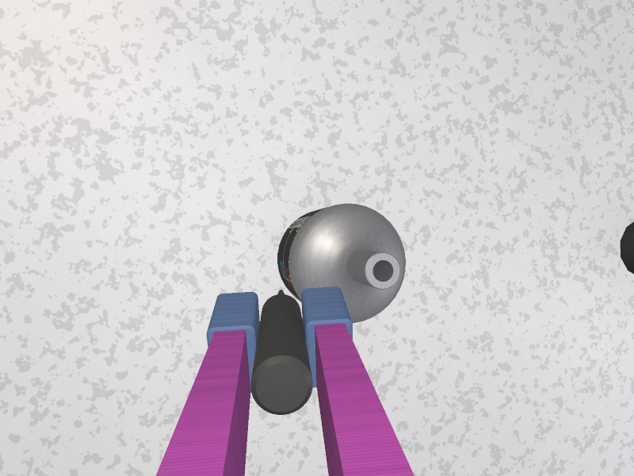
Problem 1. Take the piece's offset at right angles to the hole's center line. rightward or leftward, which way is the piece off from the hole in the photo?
leftward
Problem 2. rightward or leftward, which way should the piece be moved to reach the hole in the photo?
rightward
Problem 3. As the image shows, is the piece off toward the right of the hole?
No
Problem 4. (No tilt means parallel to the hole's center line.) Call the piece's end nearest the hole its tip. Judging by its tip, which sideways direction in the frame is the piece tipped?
Right
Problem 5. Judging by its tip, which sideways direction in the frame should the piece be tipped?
Left
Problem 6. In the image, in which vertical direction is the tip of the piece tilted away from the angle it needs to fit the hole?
Up
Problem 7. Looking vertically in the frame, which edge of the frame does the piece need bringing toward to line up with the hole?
The top edge
